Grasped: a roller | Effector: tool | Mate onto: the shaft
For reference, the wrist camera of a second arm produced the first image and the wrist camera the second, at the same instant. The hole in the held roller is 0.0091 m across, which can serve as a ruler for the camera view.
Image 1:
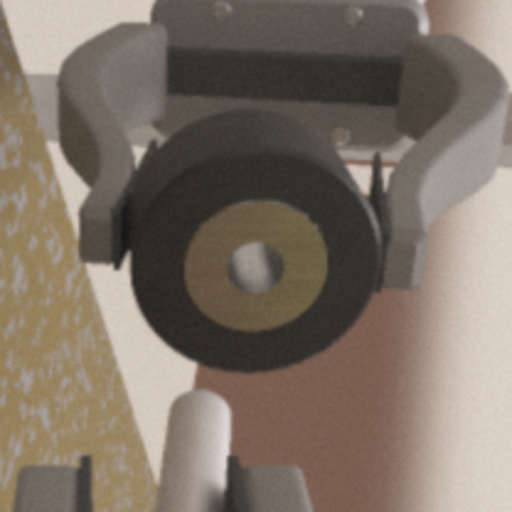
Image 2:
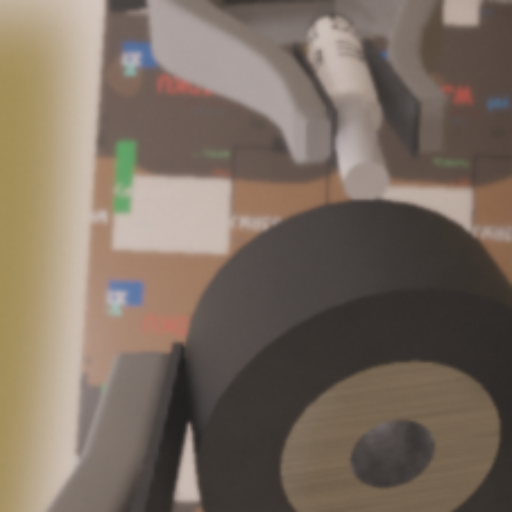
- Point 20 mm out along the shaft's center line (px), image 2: (381, 243)
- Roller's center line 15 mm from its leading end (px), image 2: (381, 423)
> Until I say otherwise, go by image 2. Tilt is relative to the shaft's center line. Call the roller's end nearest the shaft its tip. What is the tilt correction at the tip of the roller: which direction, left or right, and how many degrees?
Right, 7°
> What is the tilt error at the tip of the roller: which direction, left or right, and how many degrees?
Left, 7°
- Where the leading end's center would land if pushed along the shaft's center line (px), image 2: (326, 185)
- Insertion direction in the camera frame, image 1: [-0.13, 0.44, -0.89]
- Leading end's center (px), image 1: (255, 268)
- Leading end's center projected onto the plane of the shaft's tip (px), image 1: (254, 422)
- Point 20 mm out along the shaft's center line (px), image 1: (207, 336)
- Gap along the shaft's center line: 43.5 mm
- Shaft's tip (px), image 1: (199, 416)
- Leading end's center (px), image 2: (350, 343)
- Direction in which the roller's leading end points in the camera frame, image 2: [-0.21, -0.44, 0.87]
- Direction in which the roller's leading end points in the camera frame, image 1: [0.00, 0.44, -0.90]
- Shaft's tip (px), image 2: (366, 182)
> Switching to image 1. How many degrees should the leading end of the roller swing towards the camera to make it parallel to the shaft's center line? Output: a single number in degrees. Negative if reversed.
0
